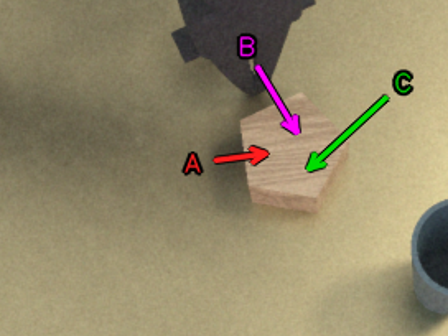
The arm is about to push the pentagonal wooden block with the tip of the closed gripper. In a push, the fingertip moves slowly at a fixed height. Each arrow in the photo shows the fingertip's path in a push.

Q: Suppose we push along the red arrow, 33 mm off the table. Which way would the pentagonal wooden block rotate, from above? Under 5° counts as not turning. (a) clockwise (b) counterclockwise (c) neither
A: c

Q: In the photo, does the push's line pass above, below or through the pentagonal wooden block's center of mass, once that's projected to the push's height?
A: Through it

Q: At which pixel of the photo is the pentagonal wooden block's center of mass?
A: (292, 156)

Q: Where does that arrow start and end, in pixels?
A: From (216, 160) to (265, 153)
